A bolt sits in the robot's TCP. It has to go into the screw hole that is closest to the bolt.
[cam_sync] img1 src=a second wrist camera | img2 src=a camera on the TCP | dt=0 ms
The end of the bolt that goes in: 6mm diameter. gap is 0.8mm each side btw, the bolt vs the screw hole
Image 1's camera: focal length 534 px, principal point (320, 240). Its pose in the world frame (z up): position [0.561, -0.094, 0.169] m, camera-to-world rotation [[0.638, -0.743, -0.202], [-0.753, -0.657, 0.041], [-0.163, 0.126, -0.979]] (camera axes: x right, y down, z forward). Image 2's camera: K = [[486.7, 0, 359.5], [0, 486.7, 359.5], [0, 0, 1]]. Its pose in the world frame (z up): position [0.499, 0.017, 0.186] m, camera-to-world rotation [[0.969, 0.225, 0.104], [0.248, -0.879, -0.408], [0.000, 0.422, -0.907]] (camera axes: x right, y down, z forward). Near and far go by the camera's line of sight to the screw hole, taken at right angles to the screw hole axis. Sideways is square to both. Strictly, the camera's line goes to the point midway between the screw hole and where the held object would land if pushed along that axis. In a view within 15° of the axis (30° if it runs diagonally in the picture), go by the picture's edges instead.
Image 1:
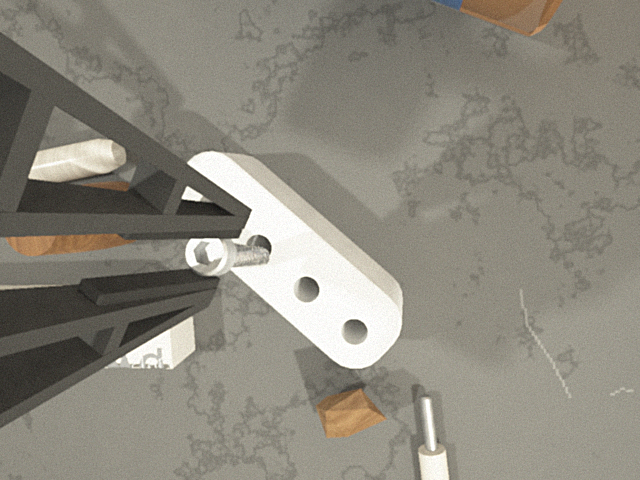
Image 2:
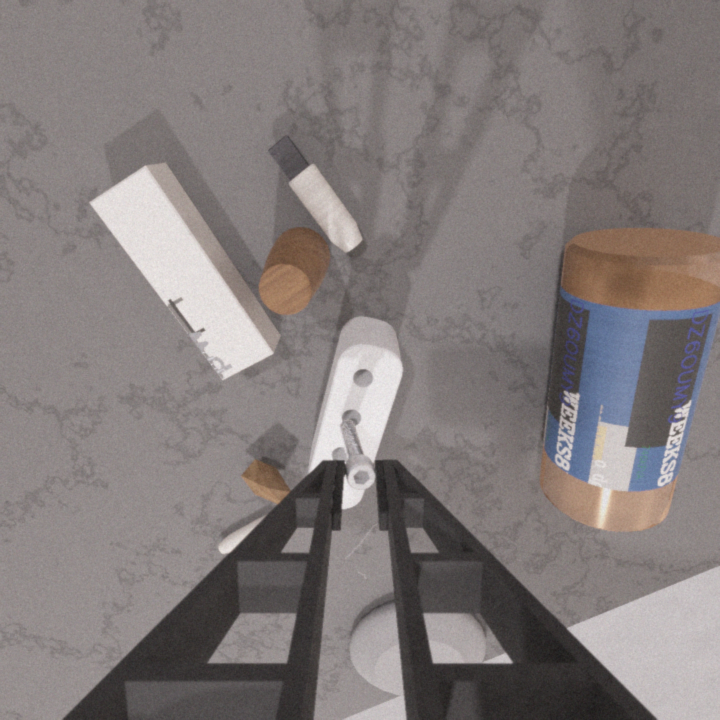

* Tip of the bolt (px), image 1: (259, 257)
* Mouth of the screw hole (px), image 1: (258, 247)
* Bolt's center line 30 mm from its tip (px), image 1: (215, 253)
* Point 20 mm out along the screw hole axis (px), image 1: (235, 259)
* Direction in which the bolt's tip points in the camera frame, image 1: [0.20, 0.06, 0.98]
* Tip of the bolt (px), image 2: (347, 426)
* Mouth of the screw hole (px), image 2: (351, 418)
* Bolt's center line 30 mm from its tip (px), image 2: (358, 467)
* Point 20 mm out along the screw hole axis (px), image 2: (350, 449)
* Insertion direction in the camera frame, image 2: [0.00, -0.42, 0.91]
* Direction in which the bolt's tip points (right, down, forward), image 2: [-0.15, -0.30, 0.94]
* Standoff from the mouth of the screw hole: 2.7 mm
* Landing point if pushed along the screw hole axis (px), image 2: (347, 422)
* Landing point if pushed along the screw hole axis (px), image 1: (262, 256)
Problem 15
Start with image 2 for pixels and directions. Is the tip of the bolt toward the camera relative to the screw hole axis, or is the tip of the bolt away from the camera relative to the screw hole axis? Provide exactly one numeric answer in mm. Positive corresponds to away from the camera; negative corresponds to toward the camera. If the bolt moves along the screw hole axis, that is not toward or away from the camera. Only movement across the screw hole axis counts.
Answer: 2.0
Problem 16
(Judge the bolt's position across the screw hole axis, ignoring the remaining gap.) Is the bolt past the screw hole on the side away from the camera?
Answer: Yes
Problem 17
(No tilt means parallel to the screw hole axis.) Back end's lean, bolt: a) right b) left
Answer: a
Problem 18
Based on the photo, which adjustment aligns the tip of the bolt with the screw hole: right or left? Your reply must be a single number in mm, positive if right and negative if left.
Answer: 1.6
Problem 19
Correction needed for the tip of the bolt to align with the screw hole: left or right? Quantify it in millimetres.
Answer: Right, 1.6 mm
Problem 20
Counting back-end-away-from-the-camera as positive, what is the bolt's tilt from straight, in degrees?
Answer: -7 degrees
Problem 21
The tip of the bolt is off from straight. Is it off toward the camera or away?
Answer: away
